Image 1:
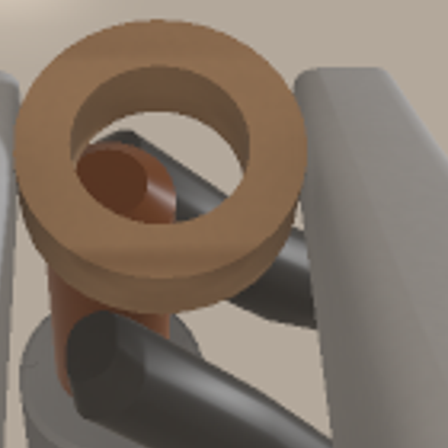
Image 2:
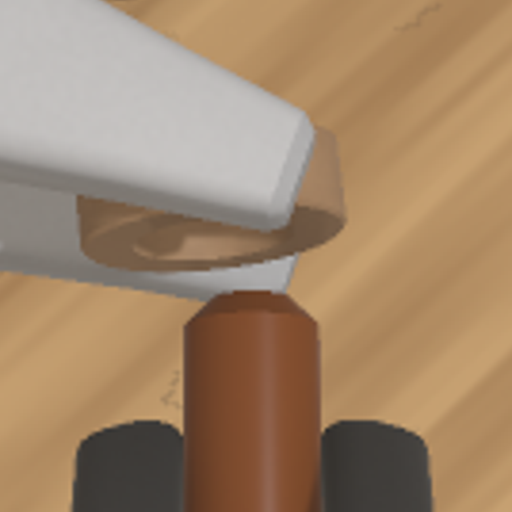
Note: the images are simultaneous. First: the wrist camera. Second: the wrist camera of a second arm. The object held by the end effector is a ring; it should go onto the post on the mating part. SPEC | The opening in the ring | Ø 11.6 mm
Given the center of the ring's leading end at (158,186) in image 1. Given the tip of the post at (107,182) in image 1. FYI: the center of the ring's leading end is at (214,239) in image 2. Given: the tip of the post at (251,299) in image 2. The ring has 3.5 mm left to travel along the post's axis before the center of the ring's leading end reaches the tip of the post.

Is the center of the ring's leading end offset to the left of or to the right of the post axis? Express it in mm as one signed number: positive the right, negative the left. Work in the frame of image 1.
3.5
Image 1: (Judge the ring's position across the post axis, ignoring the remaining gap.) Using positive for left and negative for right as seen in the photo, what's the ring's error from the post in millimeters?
-3.5 mm
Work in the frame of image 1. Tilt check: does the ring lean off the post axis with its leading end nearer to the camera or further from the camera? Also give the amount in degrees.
6° further
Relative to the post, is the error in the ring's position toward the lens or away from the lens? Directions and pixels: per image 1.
Toward the lens
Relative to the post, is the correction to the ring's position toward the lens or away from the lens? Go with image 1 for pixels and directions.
Away from the lens
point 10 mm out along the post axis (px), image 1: (105,99)
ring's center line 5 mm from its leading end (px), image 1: (159,150)
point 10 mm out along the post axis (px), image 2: (250,164)
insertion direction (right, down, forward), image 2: [0.01, 0.96, -0.27]
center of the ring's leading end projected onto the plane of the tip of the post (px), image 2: (214,288)
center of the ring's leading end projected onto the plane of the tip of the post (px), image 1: (157,213)
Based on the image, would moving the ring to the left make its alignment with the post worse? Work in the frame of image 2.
Yes
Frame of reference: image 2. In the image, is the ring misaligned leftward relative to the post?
Yes
